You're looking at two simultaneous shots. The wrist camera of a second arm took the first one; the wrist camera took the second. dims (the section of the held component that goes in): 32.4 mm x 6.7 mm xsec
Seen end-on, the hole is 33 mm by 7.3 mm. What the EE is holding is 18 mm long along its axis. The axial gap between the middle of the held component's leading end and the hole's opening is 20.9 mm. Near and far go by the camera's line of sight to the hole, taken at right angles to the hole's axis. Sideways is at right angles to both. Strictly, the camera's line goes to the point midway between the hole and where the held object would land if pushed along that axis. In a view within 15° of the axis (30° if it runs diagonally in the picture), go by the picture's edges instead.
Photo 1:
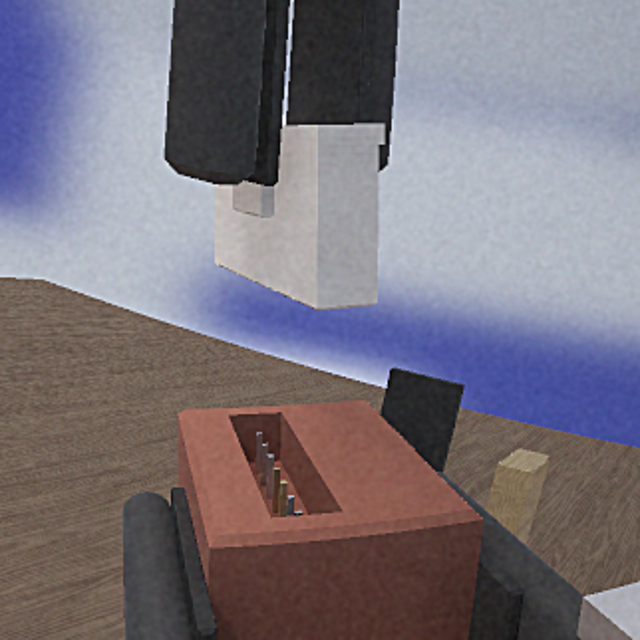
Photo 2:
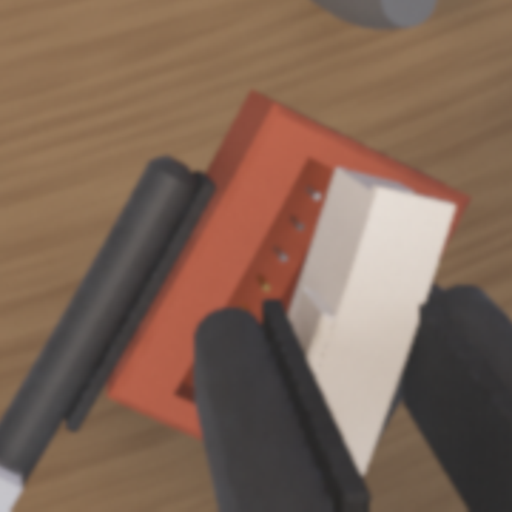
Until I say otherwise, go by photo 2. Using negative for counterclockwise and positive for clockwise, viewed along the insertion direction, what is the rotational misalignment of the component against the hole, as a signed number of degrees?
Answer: -11°
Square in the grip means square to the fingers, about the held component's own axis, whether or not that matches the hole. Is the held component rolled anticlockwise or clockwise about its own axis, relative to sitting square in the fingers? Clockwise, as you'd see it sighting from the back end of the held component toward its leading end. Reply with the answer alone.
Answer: clockwise
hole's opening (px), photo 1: (277,457)
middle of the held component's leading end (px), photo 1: (284,282)
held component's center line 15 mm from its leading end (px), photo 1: (285,154)
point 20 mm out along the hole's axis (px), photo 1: (280,294)
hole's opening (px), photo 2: (268,291)
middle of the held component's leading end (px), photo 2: (318,323)
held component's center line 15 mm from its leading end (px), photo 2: (349,365)
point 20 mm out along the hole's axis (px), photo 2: (297,337)
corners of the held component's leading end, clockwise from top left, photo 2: (335,166), (397,182), (300,469), (238,456)
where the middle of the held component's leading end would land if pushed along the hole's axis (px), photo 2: (285,277)
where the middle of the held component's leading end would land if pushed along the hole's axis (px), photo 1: (281,449)
